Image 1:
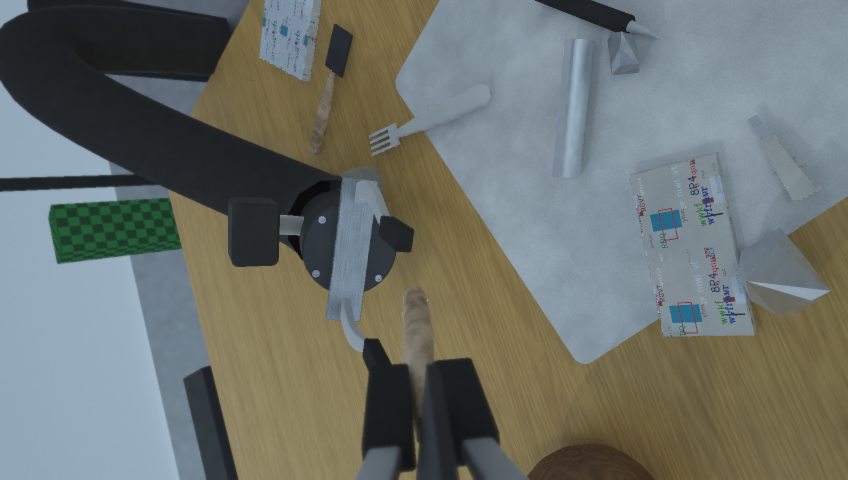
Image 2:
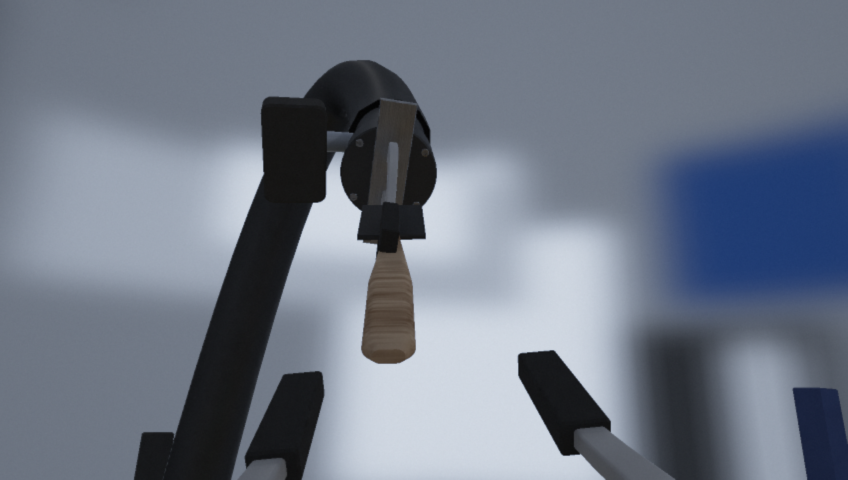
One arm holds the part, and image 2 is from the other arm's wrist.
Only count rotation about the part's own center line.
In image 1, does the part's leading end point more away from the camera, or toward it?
Away

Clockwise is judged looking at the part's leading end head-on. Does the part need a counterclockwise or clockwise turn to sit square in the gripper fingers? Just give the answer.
Clockwise
